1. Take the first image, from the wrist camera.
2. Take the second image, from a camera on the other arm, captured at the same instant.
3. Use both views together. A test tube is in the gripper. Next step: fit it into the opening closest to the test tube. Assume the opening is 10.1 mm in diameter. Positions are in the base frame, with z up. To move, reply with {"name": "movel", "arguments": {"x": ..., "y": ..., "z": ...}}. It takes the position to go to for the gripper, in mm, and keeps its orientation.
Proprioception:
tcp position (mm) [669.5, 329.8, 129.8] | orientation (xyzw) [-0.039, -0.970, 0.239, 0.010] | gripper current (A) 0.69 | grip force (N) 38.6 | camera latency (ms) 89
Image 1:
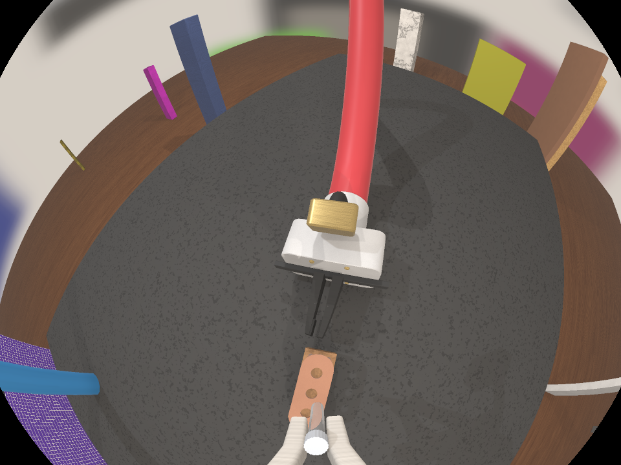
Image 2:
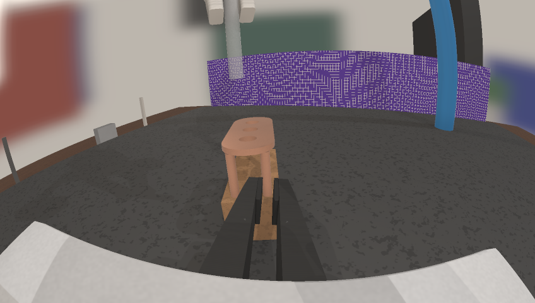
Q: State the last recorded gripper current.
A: 0.69 A
